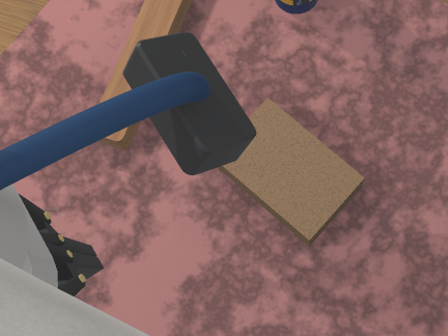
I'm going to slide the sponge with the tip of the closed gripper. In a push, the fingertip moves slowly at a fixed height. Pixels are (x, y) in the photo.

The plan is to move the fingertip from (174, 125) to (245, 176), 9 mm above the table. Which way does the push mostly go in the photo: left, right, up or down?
right

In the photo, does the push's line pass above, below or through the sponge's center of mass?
Below it

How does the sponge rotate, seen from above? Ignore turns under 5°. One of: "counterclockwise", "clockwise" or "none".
counterclockwise
